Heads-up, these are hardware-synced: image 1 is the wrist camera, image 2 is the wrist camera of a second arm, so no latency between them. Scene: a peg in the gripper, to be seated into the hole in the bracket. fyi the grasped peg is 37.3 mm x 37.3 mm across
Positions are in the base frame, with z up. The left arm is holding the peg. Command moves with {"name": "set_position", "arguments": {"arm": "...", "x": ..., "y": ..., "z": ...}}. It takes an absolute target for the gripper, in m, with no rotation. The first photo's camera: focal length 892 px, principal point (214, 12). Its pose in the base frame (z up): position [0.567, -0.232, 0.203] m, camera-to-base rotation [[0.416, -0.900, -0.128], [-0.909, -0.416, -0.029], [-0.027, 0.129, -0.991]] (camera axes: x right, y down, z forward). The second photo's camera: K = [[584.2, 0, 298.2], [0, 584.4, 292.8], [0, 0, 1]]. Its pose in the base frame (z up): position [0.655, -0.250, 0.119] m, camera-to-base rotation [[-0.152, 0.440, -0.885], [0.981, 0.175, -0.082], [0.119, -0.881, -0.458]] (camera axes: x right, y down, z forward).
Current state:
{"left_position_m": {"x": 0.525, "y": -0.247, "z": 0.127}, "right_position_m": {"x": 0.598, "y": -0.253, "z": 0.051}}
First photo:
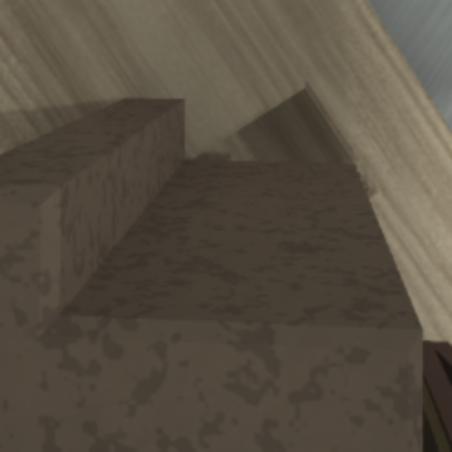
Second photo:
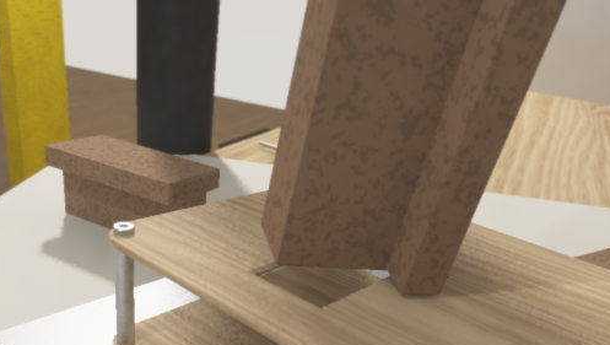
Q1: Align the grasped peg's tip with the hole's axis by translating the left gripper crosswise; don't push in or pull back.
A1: {"name": "set_position", "arguments": {"arm": "left", "x": 0.525, "y": -0.247, "z": 0.127}}
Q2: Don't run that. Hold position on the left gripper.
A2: {"name": "set_position", "arguments": {"arm": "left", "x": 0.525, "y": -0.247, "z": 0.127}}
